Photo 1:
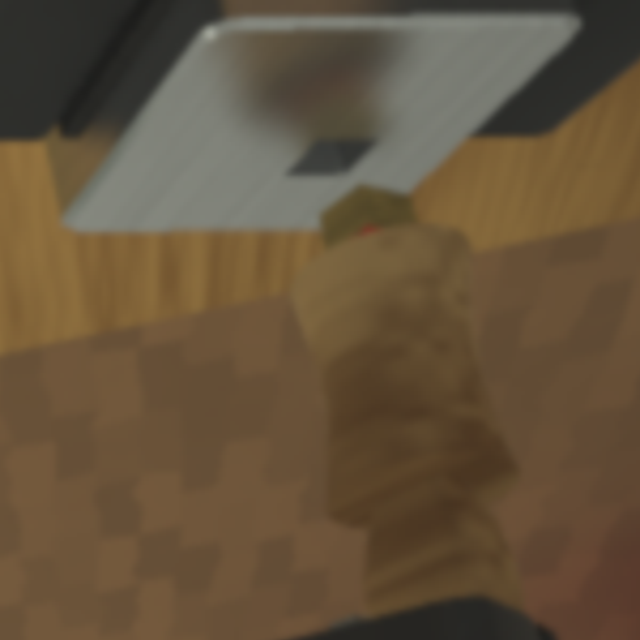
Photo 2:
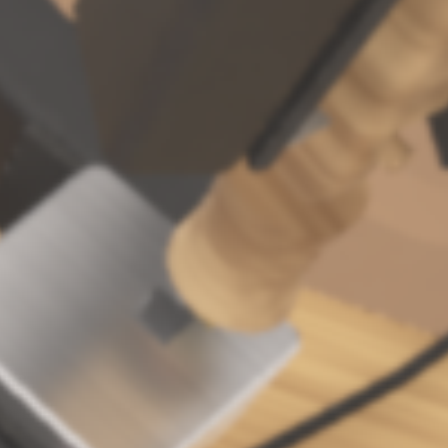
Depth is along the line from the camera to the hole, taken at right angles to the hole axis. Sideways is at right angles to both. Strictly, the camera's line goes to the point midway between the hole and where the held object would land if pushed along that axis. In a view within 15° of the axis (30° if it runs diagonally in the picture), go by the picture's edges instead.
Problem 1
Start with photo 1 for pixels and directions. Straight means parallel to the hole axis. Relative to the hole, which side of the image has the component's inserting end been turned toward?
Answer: Right
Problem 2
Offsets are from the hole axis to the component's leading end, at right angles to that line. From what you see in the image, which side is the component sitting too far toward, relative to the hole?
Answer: The right
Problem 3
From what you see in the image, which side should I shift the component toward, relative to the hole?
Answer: The left
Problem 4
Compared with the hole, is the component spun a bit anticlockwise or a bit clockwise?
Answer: clockwise
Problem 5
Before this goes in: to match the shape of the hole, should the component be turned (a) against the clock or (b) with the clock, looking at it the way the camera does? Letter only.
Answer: a
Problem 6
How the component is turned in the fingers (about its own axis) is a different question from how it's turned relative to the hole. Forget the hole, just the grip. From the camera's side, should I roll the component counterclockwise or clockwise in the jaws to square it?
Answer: clockwise
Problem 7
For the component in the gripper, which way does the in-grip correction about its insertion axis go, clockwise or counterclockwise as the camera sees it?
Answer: clockwise
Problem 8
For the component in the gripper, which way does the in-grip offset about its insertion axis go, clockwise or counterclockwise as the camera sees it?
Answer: counterclockwise
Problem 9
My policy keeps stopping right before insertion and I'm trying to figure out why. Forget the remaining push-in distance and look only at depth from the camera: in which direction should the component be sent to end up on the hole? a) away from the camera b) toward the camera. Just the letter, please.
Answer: b
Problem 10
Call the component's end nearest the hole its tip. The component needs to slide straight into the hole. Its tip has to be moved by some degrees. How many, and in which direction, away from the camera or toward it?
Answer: 5.1 degrees, toward the camera.
